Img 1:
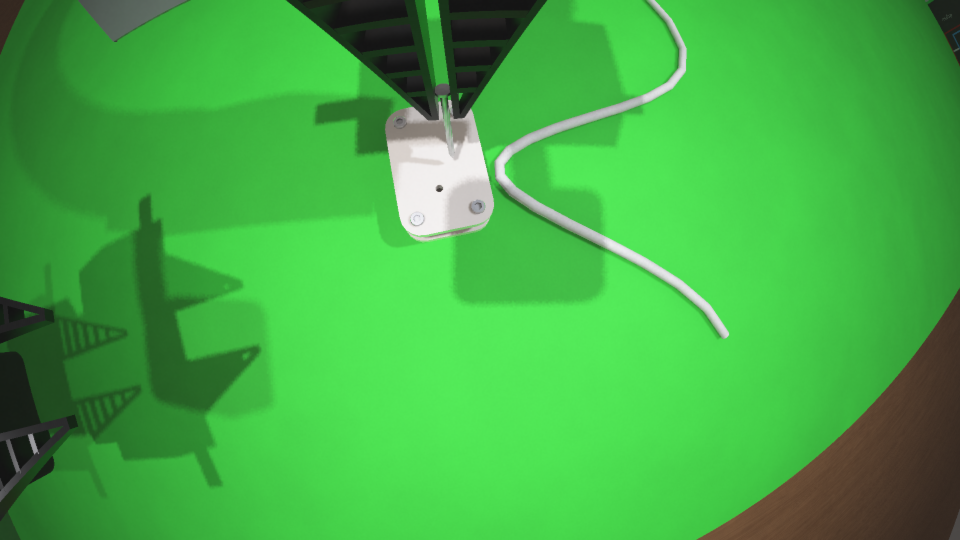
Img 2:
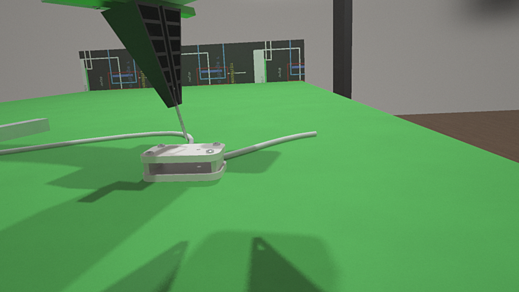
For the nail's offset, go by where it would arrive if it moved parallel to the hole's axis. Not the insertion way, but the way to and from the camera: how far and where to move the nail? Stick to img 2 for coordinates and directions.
8 mm closer to the camera
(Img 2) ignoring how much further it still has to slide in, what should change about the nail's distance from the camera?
make it closer
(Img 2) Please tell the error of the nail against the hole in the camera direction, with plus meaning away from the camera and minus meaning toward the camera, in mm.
+8 mm
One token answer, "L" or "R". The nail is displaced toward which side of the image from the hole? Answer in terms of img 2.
L
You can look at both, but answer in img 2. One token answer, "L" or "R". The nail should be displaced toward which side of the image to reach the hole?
R
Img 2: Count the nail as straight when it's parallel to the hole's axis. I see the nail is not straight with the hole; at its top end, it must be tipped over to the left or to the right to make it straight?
It must be tipped to the right.
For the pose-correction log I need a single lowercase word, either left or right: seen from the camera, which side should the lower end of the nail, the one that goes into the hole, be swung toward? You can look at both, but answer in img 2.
left
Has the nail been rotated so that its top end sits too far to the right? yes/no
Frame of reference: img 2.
no
